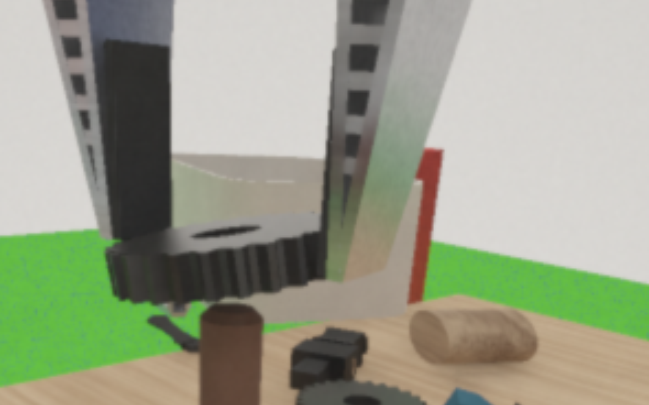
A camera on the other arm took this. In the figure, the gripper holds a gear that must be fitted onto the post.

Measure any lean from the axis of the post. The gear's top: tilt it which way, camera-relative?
Toward the camera.

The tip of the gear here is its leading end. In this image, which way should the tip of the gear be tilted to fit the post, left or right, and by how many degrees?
Left, 10 degrees
